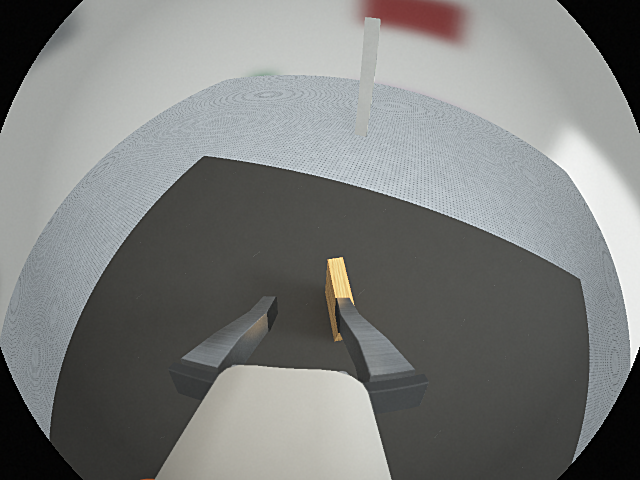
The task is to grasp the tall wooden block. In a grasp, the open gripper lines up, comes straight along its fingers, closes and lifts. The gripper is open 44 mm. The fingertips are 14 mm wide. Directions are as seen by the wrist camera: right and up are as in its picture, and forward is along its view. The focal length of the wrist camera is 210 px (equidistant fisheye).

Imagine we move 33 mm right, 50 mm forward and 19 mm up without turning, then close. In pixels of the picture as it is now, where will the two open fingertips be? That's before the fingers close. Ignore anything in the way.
[320, 271] and [364, 270]

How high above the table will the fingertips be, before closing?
72 mm

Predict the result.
It's held firmly, and lifts cleanly.

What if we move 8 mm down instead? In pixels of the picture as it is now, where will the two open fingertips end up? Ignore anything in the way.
[277, 314] and [335, 315]

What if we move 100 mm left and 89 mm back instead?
[95, 324] and [136, 343]
